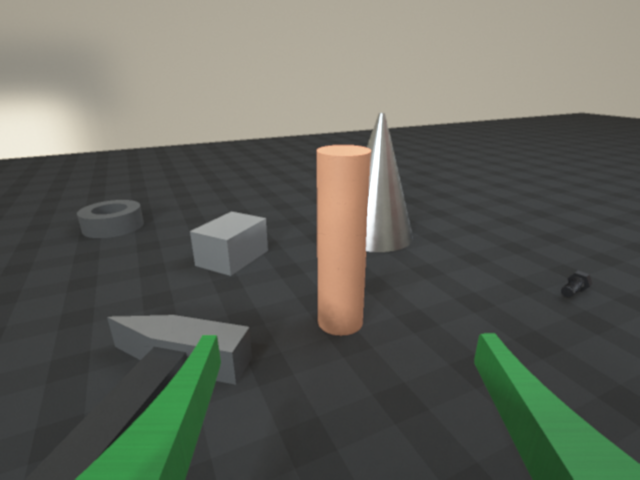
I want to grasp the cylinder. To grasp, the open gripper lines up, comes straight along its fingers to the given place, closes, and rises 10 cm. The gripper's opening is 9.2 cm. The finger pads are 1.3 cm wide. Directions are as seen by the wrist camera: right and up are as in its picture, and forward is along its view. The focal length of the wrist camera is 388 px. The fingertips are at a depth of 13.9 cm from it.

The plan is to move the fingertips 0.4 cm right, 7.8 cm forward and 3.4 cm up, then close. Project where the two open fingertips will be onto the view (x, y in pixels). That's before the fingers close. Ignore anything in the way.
[263, 249] and [427, 248]

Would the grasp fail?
No

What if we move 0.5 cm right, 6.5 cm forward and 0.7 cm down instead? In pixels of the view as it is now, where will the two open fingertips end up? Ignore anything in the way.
[261, 326] and [436, 325]
